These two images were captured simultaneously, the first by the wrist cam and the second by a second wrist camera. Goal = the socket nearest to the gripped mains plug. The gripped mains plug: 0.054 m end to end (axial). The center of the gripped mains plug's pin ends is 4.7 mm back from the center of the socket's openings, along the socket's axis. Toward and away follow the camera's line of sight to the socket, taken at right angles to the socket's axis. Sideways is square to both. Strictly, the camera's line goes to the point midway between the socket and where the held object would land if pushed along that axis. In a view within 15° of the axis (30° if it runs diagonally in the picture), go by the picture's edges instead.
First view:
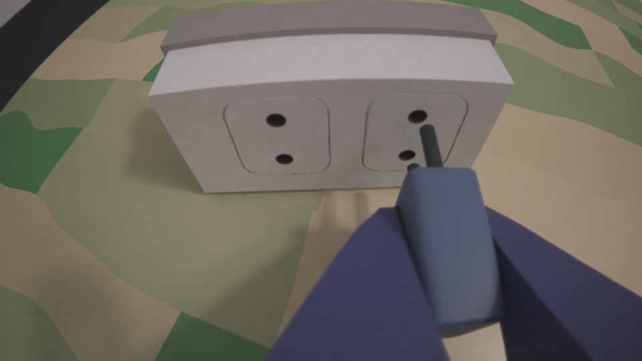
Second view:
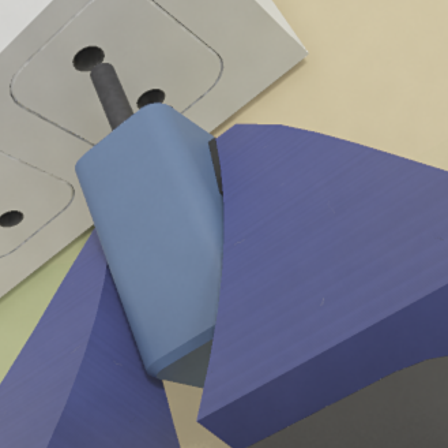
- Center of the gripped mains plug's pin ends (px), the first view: (419, 148)
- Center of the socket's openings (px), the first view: (412, 137)
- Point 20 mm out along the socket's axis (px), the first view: (423, 192)
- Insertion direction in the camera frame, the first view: [-0.01, -0.85, 0.52]
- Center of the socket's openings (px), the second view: (121, 80)
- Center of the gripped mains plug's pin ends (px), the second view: (133, 92)
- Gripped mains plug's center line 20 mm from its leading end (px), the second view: (171, 176)
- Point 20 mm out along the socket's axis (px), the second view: (158, 160)
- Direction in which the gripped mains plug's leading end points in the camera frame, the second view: [-0.28, -0.79, 0.55]
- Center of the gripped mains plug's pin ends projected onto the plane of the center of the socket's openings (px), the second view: (125, 74)
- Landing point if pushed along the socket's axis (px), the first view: (416, 136)

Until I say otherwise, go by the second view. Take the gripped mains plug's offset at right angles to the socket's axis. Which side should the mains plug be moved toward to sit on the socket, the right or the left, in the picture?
left

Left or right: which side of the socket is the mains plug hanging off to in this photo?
right

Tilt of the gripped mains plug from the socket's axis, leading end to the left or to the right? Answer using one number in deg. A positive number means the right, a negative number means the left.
1

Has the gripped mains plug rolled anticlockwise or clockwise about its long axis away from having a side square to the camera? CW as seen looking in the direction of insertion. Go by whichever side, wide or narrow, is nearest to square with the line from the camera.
Anticlockwise
